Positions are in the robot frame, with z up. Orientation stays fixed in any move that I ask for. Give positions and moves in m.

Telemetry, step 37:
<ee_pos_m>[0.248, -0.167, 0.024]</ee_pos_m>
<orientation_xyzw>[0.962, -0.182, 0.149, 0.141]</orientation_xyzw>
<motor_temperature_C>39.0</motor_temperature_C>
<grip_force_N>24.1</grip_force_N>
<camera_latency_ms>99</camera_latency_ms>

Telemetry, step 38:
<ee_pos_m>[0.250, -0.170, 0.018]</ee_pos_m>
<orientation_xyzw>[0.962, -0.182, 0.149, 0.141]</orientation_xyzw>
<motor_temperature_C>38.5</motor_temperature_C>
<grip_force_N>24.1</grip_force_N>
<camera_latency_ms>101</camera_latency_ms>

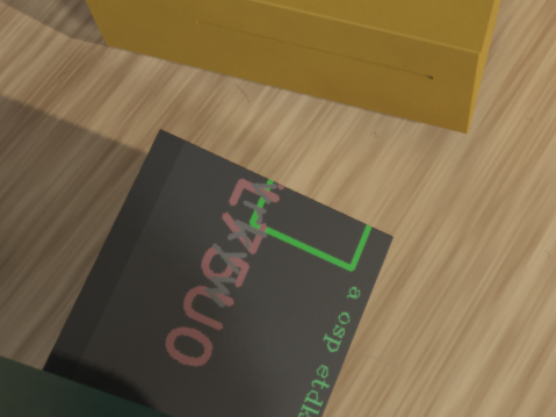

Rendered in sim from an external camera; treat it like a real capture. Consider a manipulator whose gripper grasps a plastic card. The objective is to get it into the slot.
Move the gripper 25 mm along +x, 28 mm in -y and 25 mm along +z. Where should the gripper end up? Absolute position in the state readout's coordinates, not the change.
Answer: [0.275, -0.198, 0.043]

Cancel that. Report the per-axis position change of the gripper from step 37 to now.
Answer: [0.002, -0.003, -0.006]
